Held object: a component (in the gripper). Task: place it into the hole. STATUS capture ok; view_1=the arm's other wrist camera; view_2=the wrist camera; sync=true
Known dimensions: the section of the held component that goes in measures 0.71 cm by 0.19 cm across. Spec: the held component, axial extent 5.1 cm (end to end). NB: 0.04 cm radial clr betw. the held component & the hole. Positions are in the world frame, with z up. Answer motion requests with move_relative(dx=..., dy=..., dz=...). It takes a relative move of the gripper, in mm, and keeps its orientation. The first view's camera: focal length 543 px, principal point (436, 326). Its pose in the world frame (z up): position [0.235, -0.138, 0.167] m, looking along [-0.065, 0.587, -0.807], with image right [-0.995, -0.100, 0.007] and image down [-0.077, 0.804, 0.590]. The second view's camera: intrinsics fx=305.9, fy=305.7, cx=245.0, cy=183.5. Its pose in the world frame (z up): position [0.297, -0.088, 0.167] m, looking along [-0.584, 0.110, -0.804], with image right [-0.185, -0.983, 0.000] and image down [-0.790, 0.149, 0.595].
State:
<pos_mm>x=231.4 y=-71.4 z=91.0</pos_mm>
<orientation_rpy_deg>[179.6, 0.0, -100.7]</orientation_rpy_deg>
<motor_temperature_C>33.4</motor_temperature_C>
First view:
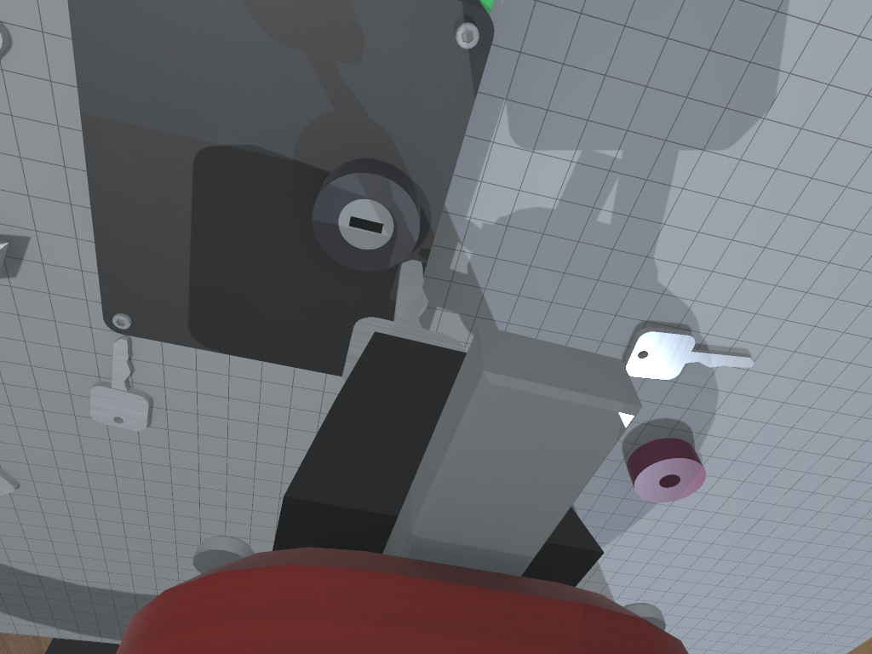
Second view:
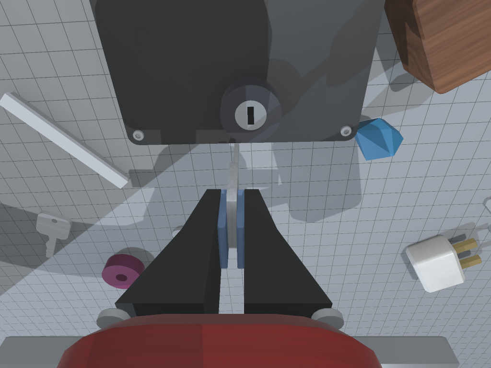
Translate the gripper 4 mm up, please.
move_relative(dx=0.0, dy=0.0, dz=4.0)

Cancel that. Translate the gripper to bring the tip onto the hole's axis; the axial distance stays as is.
move_relative(dx=12.6, dy=-8.3, dz=0.0)
